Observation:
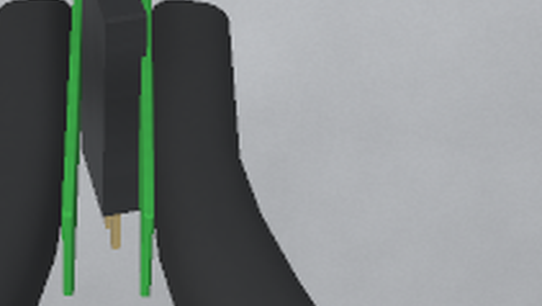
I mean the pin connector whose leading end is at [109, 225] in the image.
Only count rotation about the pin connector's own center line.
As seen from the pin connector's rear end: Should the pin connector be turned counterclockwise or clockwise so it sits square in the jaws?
Clockwise
